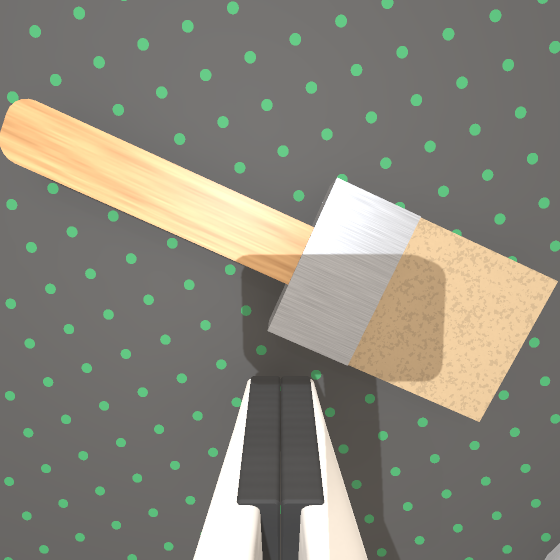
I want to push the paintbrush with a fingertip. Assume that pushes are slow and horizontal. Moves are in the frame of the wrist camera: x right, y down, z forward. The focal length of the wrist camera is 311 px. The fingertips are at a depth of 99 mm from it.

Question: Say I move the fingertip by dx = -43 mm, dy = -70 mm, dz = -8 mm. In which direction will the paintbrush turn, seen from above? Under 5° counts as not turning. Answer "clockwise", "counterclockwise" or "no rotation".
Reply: clockwise
